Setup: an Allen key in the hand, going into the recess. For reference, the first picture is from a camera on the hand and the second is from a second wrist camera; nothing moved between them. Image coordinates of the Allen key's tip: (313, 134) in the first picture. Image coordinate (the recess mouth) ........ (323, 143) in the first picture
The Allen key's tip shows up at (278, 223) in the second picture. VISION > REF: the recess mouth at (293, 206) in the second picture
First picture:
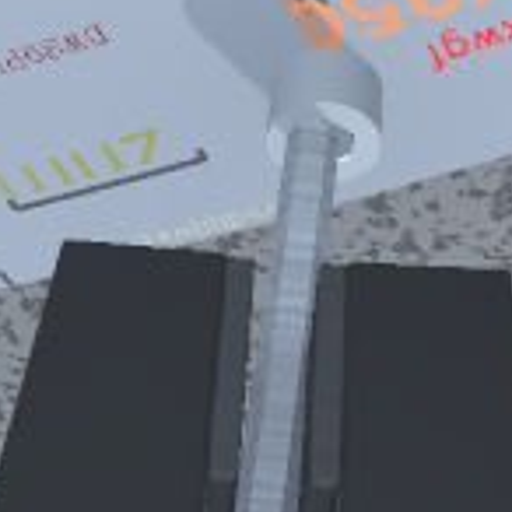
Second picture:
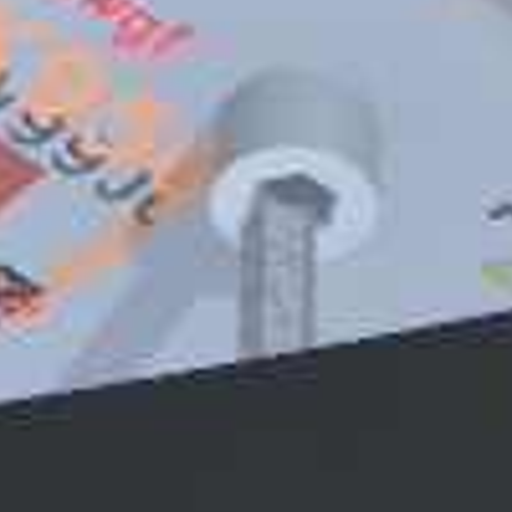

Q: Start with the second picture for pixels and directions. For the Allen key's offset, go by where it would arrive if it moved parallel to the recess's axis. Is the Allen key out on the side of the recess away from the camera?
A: Yes

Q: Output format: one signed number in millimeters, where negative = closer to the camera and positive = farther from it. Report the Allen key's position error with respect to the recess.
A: 1.0

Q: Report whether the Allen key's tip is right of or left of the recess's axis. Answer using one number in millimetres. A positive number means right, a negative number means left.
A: -0.6

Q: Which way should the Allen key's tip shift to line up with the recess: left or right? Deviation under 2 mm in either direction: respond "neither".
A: neither
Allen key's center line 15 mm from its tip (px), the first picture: (291, 317)
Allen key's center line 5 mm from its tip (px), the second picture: (277, 308)
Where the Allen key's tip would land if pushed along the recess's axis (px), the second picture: (278, 220)
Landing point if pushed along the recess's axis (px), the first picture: (313, 132)

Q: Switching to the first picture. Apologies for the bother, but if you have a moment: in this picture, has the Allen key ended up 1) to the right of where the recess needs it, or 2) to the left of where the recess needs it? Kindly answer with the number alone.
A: 2
